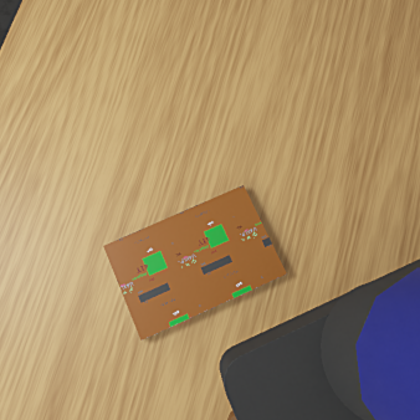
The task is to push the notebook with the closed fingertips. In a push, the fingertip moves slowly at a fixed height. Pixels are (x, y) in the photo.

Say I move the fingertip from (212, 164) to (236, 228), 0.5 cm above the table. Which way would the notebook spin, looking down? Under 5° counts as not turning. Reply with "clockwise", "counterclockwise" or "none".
clockwise
